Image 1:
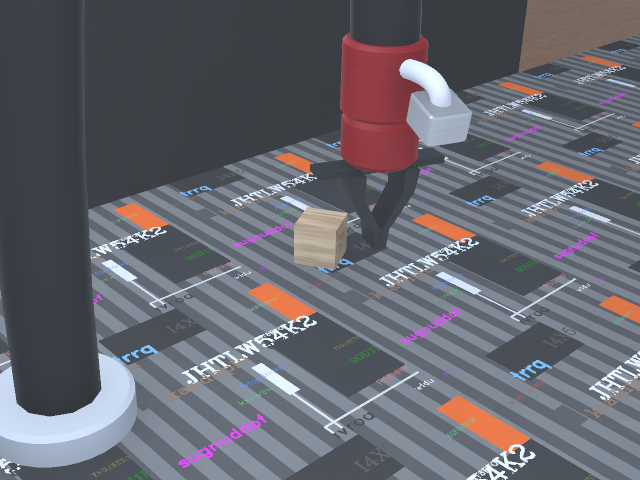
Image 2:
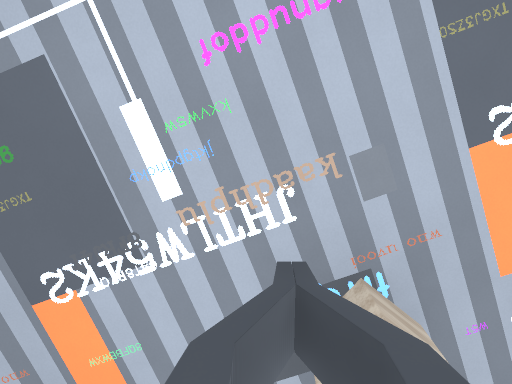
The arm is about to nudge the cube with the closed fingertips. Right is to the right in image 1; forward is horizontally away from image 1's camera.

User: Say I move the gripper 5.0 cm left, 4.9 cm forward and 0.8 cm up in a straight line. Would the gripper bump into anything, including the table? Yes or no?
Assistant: Yes
